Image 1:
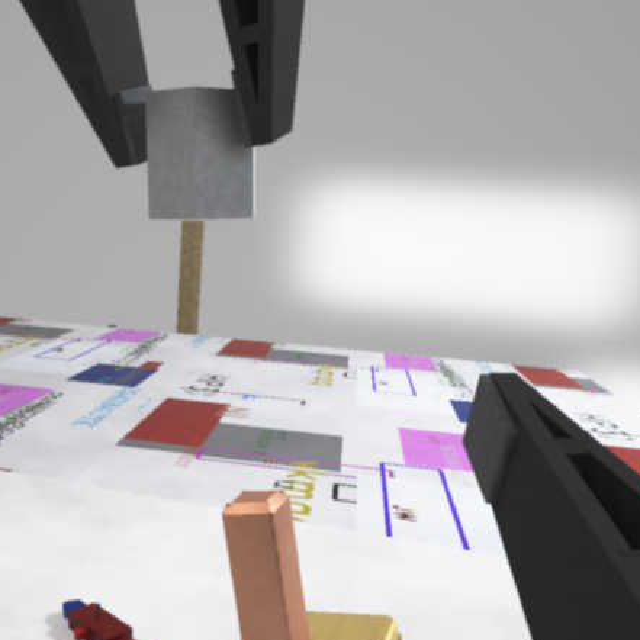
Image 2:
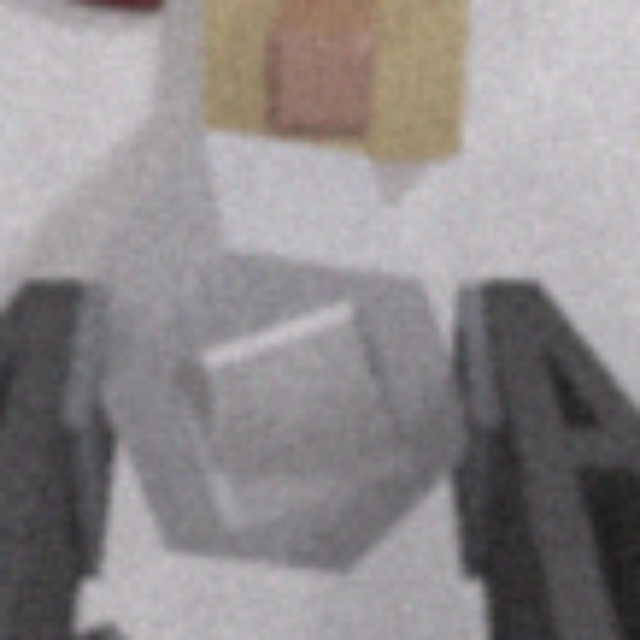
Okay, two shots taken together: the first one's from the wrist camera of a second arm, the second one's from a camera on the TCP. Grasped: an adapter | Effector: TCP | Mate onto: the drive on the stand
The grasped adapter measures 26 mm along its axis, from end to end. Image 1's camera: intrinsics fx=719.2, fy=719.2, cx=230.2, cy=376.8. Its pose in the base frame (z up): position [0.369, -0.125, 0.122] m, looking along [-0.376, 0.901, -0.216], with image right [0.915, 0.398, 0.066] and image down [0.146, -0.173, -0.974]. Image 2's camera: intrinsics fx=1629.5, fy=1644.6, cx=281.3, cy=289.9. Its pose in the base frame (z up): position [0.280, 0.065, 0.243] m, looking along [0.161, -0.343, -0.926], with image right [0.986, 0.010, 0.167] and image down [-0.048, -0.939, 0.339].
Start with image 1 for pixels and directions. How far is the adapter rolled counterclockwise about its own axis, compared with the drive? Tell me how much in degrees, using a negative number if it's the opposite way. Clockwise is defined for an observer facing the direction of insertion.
19.0
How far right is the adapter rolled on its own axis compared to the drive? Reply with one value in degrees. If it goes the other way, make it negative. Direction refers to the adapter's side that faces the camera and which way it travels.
19.0
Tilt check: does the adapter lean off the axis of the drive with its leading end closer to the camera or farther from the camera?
farther
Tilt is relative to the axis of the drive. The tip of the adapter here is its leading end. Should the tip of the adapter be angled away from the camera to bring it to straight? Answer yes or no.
no
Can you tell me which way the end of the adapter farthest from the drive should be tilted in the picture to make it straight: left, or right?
Left
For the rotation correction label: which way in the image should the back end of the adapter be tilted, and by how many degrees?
Left, 8.0°
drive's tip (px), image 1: (254, 496)
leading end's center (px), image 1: (204, 219)
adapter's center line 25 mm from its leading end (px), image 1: (202, 98)
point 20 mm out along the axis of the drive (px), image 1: (242, 411)
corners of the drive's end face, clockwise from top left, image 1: (224, 504), (242, 489), (283, 488), (267, 503)
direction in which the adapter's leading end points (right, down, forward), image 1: [0.01, 0.97, 0.23]
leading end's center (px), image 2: (255, 272)
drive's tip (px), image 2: (318, 89)
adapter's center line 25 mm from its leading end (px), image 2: (290, 415)
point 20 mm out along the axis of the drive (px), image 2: (309, 132)
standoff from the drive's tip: 63.5 mm
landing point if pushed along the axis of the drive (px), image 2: (299, 90)
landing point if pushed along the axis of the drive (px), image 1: (246, 496)
